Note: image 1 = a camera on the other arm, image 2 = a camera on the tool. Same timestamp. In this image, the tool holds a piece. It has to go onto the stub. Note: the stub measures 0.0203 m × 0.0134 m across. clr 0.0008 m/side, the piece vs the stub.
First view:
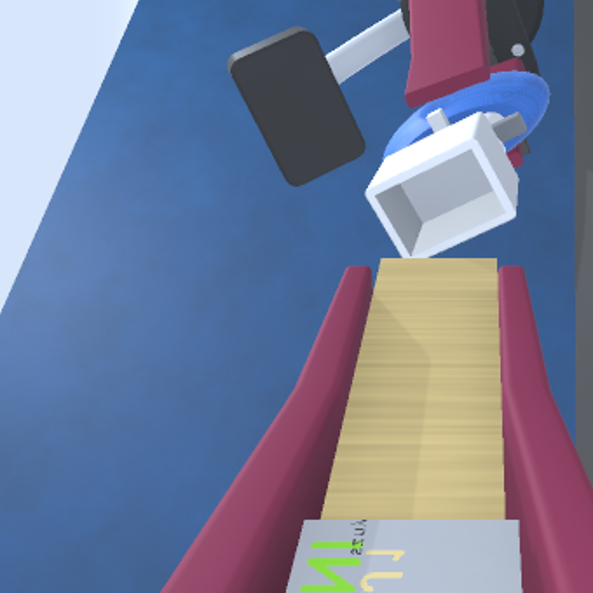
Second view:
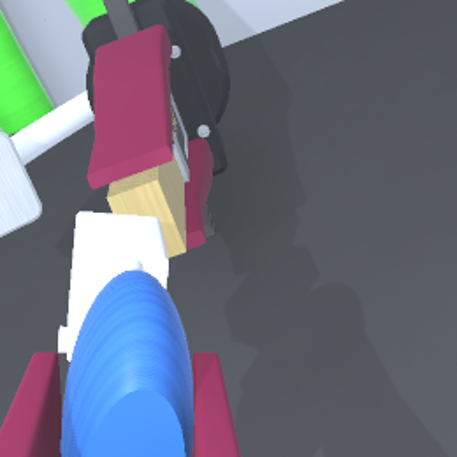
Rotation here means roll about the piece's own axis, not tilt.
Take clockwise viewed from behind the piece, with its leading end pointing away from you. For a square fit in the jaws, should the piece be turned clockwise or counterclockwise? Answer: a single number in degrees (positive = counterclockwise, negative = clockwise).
7.3
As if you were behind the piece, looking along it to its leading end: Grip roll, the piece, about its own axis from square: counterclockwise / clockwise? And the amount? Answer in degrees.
7.3 degrees clockwise
